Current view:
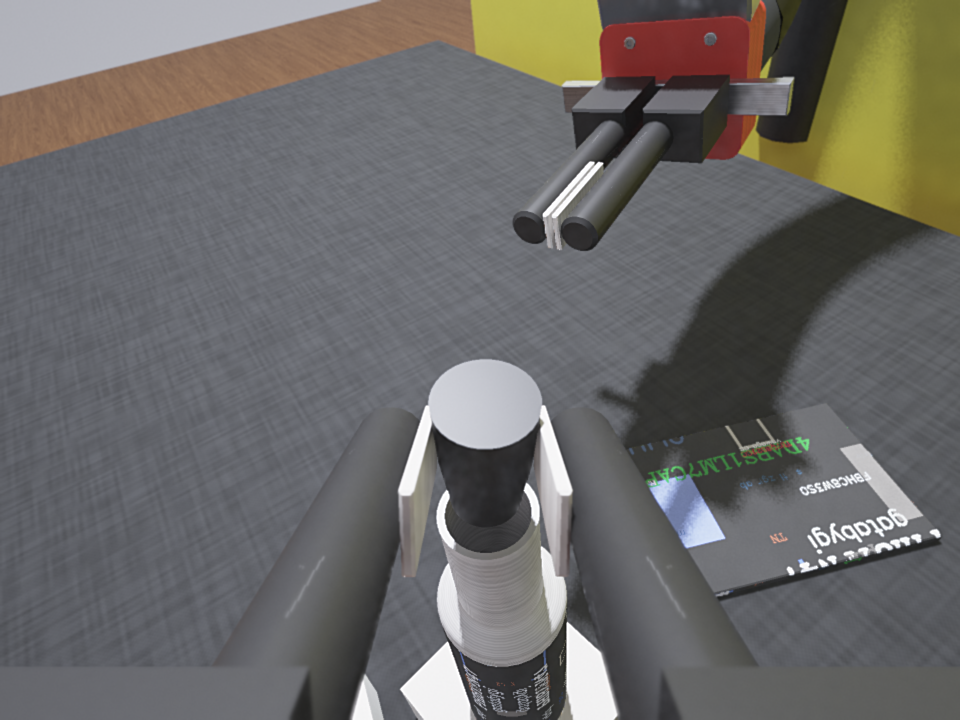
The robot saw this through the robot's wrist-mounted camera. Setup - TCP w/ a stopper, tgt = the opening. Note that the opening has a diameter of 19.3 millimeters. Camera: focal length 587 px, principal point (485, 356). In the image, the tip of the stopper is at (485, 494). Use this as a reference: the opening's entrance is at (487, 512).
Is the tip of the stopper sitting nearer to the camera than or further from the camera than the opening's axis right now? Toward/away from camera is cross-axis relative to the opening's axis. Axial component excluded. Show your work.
Bottom at (485, 494), opening at (487, 512)
Gap along the axis ≈ 3.3 mm
Pushed straight in, it lands at (487, 502)
Its miss has a component of 9.4 px further from the camera
Scale that way ≈ 3.95 px/mm
Offset = 9.4 / 3.95 = 2.4 mm
Answer: Further
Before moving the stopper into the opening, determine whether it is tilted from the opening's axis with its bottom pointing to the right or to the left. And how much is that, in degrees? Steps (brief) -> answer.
Bottom at (485, 494)
30 mm back along its center line: (485, 409)
If it were straight, that would be at (470, 401)
The difference has a component of 13.2 px to the right
At about 5.52 px/mm, that's 13.2 / 5.52 = 2.4 mm
Its top leans asin(2.4 / 30) = 5° that way, so its bottom points to the left
Answer: Left, 5°
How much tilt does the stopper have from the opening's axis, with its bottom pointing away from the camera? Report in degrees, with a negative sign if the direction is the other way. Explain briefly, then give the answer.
Bottom at (485, 494)
30 mm back along its center line: (485, 409)
If it were straight, that would be at (470, 401)
The difference has a component of 9.4 px nearer to the camera
At about 4.09 px/mm, that's 9.4 / 4.09 = 2.3 mm
Its top leans asin(2.3 / 30) = 4° that way, so its bottom points further from the camera
Answer: 4
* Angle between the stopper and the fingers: 56°
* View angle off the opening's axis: 32°
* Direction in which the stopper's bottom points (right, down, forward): [0.00, 0.68, 0.73]
